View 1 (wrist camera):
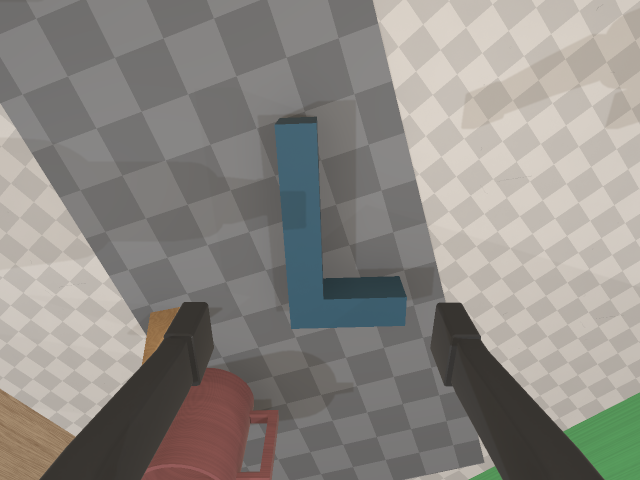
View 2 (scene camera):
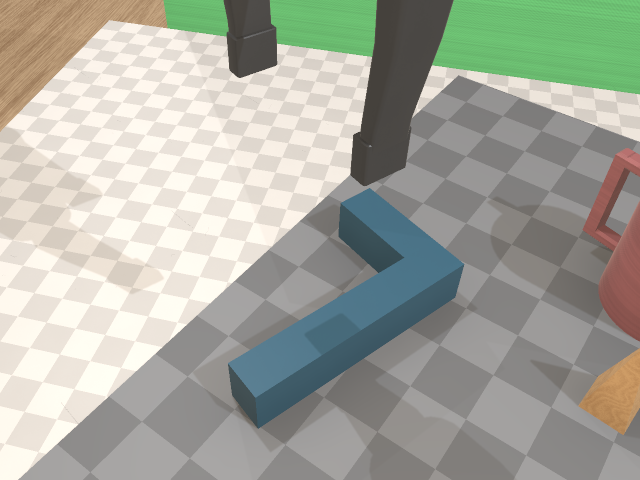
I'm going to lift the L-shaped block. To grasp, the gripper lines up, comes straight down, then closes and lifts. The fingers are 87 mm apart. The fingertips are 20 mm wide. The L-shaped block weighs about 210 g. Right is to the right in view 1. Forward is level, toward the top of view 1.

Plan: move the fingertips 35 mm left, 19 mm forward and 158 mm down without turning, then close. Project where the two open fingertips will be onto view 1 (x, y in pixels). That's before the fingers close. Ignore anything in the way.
[215, 175] and [333, 175]

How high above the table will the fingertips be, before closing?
22 mm

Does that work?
Yes.
